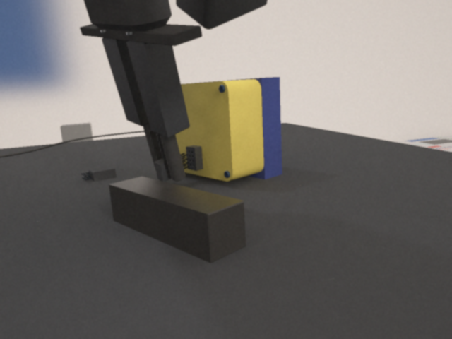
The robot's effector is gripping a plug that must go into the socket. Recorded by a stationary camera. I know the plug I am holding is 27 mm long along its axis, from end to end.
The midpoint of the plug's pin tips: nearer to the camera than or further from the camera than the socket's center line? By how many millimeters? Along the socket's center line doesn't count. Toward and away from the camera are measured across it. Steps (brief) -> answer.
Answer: Tip at (186, 159), socket at (191, 158)
Gap along the axis ≈ 1.2 mm
Pushed straight in, it lands at (187, 159)
Its miss has a component of 3.4 px further from the camera
Scale that way ≈ 0.74 px/mm
Offset = 3.4 / 0.74 = 4.6 mm
Answer: further, 4.6 mm
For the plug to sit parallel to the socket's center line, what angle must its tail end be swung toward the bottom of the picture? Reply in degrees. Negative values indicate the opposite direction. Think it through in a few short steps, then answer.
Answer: Tip at (186, 159)
20 mm back along its center line: (166, 168)
If it were straight, that would be at (165, 164)
The difference has a component of 4.5 px toward the bottom of the picture
At about 1.31 px/mm, that's 4.5 / 1.31 = 3.4 mm
Its tail end leans asin(3.4 / 20) = 10° that way, so its tip points toward the top of the picture
Answer: -10
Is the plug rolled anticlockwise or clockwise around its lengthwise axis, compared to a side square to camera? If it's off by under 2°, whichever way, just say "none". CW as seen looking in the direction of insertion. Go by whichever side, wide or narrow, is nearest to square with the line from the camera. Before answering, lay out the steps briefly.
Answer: Across its tip, its midline runs from (185, 153) to (187, 166)
Square to the camera, that would run from (183, 153) to (189, 166)
So it's rolled about 30° clockwise
Answer: clockwise
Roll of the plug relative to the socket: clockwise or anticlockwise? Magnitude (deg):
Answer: clockwise, 10°
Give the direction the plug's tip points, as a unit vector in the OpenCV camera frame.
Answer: [0.73, -0.37, 0.58]
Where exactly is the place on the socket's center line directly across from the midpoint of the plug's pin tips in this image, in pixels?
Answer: (189, 158)
